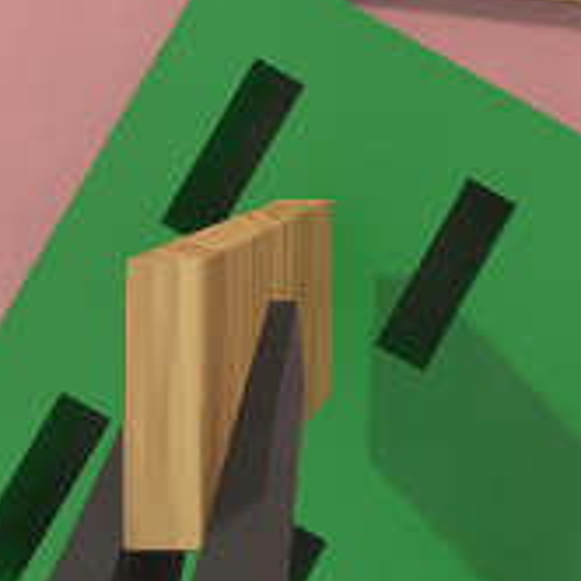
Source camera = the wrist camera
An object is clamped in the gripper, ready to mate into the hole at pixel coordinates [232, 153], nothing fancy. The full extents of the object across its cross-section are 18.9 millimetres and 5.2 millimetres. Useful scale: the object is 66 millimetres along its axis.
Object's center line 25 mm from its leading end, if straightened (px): (277, 317)
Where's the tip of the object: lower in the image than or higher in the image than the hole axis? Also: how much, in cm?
1.4 cm lower
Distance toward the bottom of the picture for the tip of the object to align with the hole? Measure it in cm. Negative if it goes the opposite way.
-1.4
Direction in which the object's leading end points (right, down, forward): [0.00, 0.06, 1.00]
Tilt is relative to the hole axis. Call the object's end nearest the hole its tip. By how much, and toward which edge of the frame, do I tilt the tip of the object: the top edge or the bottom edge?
2.1° toward the bottom edge
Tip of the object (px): (304, 296)
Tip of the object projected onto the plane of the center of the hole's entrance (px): (314, 289)
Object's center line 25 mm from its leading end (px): (264, 327)
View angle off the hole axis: 7.4°
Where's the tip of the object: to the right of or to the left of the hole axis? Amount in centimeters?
0.9 cm right
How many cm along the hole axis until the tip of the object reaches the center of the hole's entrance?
Unclear from nearly end-on: about 0 to 1.5 cm. A side view would settle it.
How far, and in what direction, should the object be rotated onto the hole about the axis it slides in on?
29.4 degrees clockwise
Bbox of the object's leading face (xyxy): [277, 199, 331, 393]
